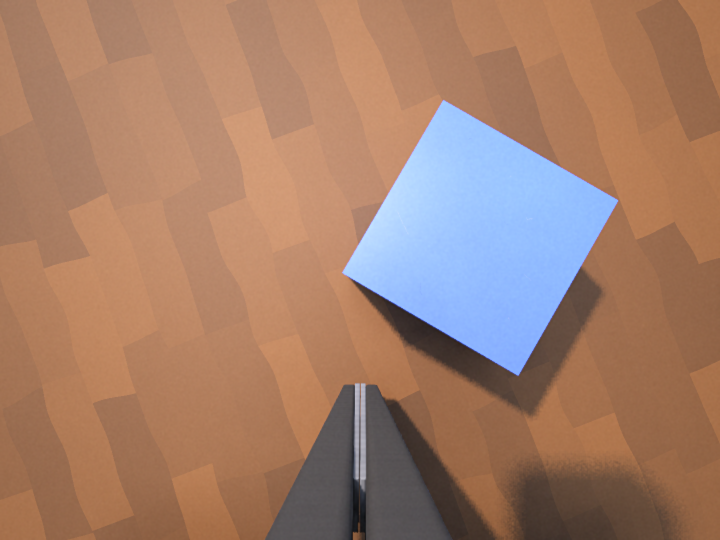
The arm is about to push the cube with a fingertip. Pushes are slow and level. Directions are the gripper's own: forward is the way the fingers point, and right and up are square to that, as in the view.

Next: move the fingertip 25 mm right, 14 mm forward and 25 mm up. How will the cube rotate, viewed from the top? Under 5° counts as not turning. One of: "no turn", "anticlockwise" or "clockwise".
anticlockwise

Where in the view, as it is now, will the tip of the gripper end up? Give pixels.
(457, 297)

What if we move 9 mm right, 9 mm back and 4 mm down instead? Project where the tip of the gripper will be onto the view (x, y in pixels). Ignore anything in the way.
(397, 447)

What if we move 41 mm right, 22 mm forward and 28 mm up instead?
(510, 275)

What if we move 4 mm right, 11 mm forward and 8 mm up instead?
(376, 356)

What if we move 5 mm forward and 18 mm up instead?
(360, 339)
